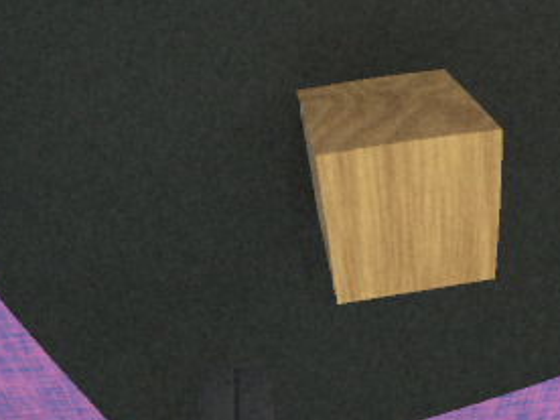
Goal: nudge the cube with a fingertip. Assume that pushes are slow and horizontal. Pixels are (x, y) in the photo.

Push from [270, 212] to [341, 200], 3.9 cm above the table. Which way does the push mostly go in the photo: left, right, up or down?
right

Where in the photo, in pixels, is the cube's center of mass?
[395, 179]

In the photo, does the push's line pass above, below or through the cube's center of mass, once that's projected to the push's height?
Through it

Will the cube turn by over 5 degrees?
No
